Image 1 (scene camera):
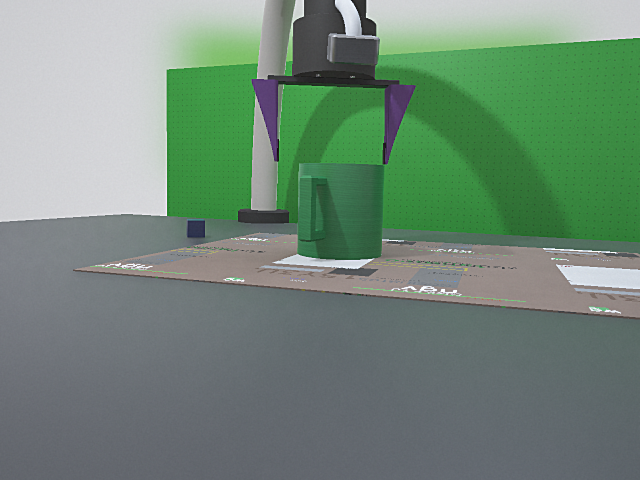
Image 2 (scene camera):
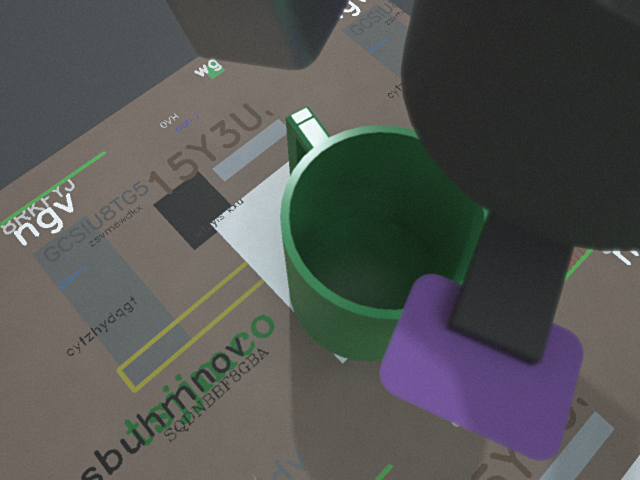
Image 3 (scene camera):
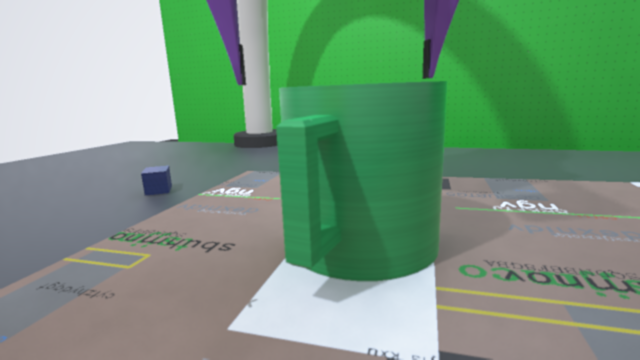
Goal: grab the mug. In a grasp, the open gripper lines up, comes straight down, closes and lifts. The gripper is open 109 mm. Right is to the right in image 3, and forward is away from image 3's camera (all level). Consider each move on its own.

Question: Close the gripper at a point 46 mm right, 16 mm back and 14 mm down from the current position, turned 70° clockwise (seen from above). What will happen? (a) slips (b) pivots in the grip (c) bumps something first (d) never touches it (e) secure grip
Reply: a

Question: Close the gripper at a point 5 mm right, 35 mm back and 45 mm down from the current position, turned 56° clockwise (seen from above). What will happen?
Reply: It's held firmly, and lifts cleanly.

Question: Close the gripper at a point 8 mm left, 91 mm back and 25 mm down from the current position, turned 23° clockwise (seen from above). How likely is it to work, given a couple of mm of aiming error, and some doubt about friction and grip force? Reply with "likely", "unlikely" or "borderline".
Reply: likely

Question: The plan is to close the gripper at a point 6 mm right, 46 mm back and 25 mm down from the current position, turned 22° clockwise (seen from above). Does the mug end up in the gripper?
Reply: Yes.

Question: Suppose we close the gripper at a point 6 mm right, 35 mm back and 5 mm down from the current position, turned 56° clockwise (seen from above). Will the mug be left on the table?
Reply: No.

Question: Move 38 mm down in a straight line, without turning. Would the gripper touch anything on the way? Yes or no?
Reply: No

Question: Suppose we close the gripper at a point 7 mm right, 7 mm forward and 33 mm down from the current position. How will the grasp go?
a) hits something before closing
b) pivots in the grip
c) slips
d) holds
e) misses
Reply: c

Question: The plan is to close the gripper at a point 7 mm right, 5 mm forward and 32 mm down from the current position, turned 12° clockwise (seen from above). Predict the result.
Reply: It slips out of the fingers as they lift.

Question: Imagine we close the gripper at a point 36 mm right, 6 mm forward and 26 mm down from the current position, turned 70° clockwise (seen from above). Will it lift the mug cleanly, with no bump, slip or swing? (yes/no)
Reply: no

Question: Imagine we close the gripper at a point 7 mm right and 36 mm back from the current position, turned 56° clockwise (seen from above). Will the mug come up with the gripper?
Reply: No

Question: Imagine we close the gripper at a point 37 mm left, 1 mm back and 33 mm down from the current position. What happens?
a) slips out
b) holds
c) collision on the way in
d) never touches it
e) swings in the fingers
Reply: c

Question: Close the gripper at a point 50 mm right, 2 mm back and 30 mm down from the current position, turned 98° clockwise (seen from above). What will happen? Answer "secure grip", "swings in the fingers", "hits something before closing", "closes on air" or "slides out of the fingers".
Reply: hits something before closing

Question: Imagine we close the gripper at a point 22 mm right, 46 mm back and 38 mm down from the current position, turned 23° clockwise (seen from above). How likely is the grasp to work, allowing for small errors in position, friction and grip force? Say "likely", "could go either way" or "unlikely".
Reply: could go either way
